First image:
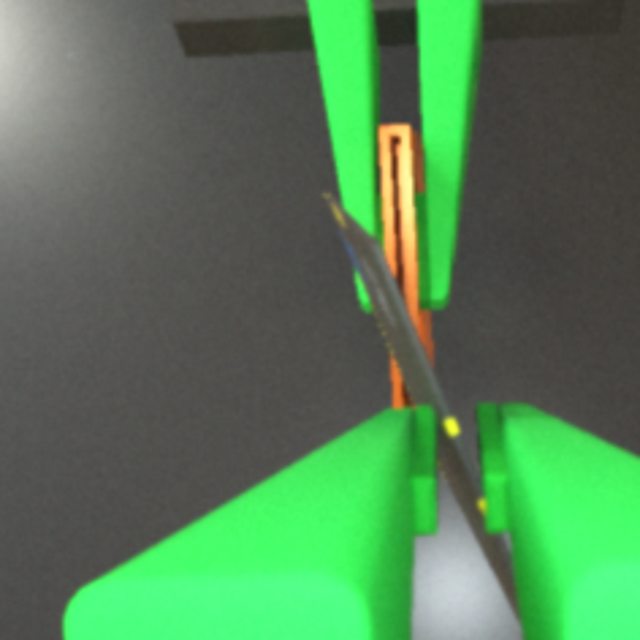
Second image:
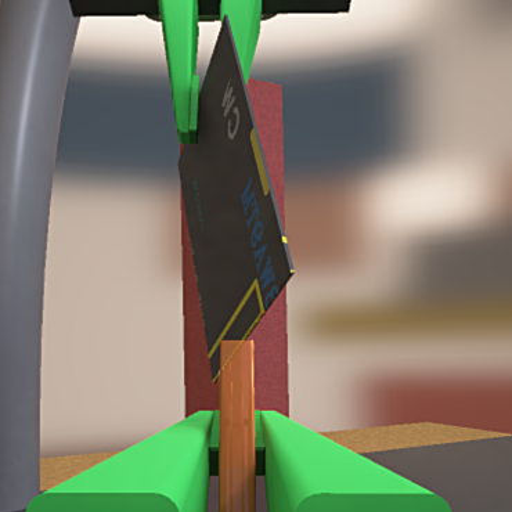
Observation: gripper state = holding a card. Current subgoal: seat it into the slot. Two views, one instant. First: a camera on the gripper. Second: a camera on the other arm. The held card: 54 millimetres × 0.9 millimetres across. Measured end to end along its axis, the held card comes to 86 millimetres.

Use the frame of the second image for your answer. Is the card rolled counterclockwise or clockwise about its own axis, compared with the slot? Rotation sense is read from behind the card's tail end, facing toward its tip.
counterclockwise
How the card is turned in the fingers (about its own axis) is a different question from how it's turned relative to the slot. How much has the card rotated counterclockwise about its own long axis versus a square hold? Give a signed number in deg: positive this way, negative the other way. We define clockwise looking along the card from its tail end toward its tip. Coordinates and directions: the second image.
+20
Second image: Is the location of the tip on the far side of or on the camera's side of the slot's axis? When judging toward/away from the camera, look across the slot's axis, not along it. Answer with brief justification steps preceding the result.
Tip at [247, 337], slot at [236, 392]
Gap along the axis ≈ 16.6 mm
Pushed straight in, it lands at [247, 403]
Its miss has a component of 10.7 px away from the camera
Scale that way ≈ 1.28 px/mm
Offset = 10.7 / 1.28 = 8.4 mm
=> far side
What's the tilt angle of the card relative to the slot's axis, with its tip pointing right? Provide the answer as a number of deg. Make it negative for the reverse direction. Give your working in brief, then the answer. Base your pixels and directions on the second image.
Tip at [247, 337]
50 mm back along its center line: [216, 184]
If it were straight, that would be at [245, 172]
The difference has a component of 29.2 px left
At about 3.55 px/mm, that's 29.2 / 3.55 = 8.2 mm
Its tail end leans asin(8.2 / 50) = 9° that way, so its tip points right
=> +9
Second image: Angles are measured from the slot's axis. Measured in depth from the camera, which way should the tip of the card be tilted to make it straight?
Away from the camera
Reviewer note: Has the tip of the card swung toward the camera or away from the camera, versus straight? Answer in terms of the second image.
The tip has swung 4° toward the camera.
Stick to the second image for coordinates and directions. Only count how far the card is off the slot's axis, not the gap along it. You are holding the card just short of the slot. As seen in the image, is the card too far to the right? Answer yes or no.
Yes
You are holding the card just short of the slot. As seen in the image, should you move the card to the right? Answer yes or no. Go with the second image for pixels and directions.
No
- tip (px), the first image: [386, 335]
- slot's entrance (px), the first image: [401, 280]
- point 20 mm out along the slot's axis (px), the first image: [396, 288]
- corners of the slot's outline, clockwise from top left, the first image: [388, 135], [400, 135], [414, 422], [403, 422]
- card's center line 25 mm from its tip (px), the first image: [404, 365]
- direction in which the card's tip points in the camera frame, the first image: [-0.13, -0.12, 0.98]
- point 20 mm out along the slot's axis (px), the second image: [236, 310]
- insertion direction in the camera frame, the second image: [0.00, 0.93, -0.38]
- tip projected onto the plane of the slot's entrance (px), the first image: [391, 324]
